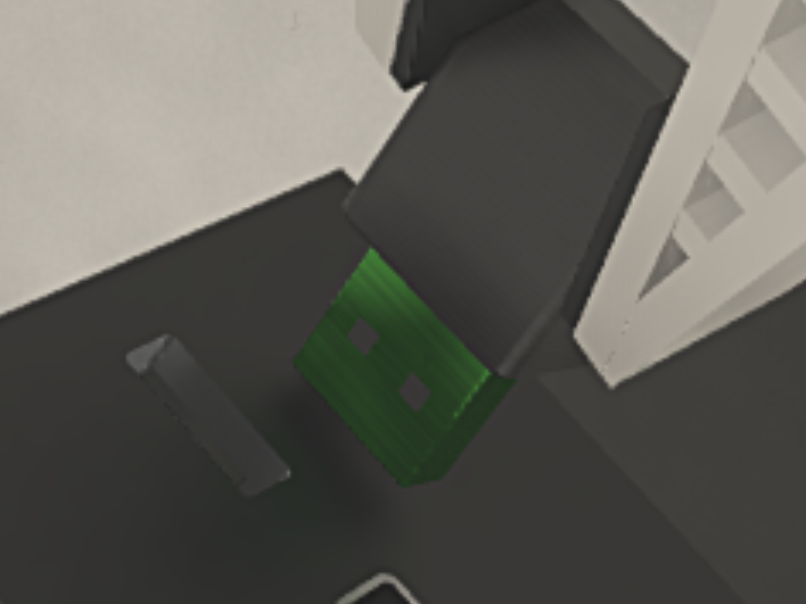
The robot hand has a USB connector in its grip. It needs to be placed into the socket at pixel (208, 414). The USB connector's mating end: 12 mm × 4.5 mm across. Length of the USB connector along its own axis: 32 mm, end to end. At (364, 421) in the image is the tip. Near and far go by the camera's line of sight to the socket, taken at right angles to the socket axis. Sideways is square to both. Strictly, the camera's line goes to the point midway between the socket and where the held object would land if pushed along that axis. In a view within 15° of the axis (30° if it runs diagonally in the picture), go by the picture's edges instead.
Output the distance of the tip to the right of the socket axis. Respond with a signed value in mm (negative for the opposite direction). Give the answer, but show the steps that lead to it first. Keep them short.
Tip at (364, 421), socket at (208, 414)
Gap along the axis ≈ 2.1 mm
Pushed straight in, it lands at (348, 440)
Its miss has a component of 125.0 px right
Scale that way ≈ 15.17 px/mm
Offset = 125.0 / 15.17 = 8.2 mm
=> +8.2
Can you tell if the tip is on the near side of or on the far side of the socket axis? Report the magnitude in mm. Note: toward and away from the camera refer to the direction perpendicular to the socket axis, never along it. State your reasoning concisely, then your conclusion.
Tip at (364, 421), socket at (208, 414)
Gap along the axis ≈ 2.1 mm
Pushed straight in, it lands at (348, 440)
Its miss has a component of 69.2 px to the far side
Scale that way ≈ 9.67 px/mm
Offset = 69.2 / 9.67 = 7.2 mm
=> 7.2 mm to the far side
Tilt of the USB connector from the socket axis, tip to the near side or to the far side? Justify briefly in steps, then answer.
Tip at (364, 421)
30 mm back along its center line: (618, 72)
If it were straight, that would be at (624, 121)
The difference has a component of 40.9 px to the far side
At about 8.43 px/mm, that's 40.9 / 8.43 = 4.9 mm
Its back end leans asin(4.9 / 30) = 9° that way, so its tip points to the near side
=> near side
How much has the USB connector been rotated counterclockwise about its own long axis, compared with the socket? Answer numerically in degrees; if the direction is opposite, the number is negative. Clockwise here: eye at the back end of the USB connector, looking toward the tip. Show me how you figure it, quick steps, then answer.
Across its tip, its midline runs from (309, 360) to (422, 486)
Matched to the socket, that would run from (301, 362) to (430, 483)
So it's rolled about 9° clockwise
=> -9
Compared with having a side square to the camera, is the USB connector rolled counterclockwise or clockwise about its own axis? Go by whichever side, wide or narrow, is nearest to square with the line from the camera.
clockwise
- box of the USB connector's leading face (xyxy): [288, 356, 442, 490]
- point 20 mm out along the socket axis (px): (363, 218)
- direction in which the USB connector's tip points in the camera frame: [-0.43, 0.74, 0.52]
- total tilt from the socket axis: 10 degrees
